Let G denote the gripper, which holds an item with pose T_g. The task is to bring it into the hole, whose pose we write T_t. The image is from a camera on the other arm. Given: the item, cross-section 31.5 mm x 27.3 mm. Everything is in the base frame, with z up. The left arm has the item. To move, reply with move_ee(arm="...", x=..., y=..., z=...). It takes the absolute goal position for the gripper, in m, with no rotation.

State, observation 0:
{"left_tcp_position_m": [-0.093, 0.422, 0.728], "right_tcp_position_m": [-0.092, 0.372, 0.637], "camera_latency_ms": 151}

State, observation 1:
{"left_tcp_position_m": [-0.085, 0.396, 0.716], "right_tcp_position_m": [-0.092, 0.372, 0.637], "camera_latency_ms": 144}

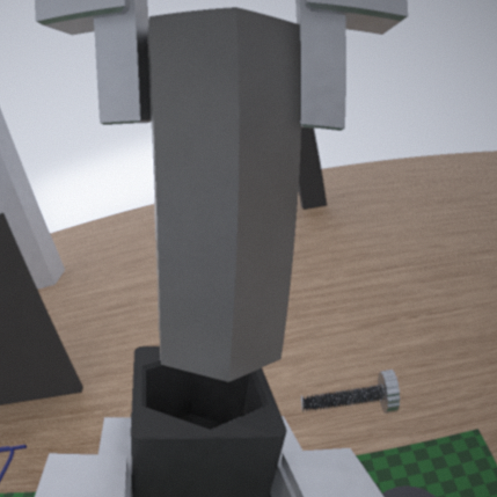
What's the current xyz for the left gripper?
[-0.085, 0.396, 0.716]

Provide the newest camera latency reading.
144 ms
